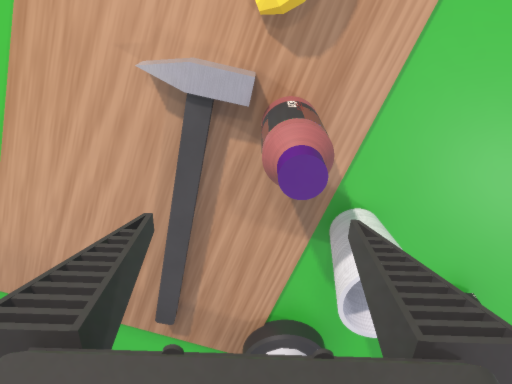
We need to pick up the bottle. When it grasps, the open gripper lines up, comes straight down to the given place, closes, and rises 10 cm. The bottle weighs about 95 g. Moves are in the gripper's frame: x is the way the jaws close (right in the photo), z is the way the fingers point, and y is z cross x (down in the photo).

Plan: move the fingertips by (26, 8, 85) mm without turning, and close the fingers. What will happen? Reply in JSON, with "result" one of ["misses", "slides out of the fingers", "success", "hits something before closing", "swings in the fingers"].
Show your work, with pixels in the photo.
Open fingertips: (229, 163) and (359, 167)
Their height above the table: 73 mm
Way in: clear.
The fingers overlap it by 27 mm from their tips.
Width at the pads: 40 mm
Once gripped, the pads press on it about 35° from head-on.
Weight: about 95 g
Center of mass: (294, 143), 4 mm horizontally from the middle of where it's gripped
The pads can hold that.
Answer: {"result": "success"}

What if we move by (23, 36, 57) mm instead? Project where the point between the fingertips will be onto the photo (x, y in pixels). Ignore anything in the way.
(289, 226)

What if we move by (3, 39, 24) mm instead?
(256, 264)
